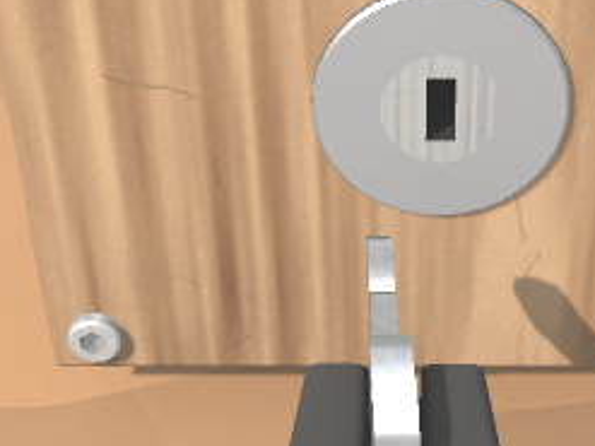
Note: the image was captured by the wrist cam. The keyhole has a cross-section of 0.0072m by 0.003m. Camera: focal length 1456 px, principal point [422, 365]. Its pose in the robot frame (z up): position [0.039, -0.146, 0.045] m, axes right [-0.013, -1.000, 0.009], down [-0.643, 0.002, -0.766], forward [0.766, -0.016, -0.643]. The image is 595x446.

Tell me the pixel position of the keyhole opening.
[440, 110]

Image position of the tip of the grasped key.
[378, 244]

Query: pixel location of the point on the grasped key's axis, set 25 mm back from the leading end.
[390, 422]

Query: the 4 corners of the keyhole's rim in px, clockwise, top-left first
[426, 78], [456, 78], [454, 140], [425, 140]

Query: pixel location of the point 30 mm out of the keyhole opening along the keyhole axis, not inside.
[448, 286]

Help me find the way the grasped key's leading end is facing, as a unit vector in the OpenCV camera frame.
[-0.06, -0.65, 0.76]

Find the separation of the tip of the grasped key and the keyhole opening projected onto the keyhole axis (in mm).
17.3 mm

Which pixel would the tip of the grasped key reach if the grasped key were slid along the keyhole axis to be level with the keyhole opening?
[380, 148]

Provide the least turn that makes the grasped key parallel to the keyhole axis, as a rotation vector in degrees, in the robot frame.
[0, 0, -3]

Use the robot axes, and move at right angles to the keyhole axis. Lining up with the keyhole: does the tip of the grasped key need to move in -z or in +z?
+z

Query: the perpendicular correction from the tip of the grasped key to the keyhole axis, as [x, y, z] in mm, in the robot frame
[0.0, -6.3, 4.6]

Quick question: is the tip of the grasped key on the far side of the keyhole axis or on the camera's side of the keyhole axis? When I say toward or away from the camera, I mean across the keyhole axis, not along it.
far side

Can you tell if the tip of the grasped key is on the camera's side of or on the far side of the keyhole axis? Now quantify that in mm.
far side, 4.5 mm

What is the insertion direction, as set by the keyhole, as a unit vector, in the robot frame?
[1.00, 0.00, 0.00]
